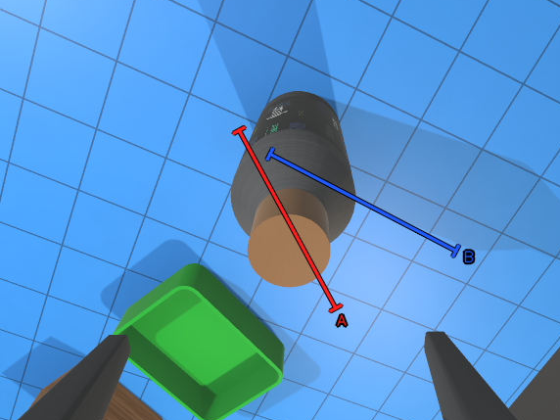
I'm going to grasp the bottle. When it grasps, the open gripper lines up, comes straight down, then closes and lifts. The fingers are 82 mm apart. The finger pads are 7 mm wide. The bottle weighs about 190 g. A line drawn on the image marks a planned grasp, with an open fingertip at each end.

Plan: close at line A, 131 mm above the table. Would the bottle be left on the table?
No.
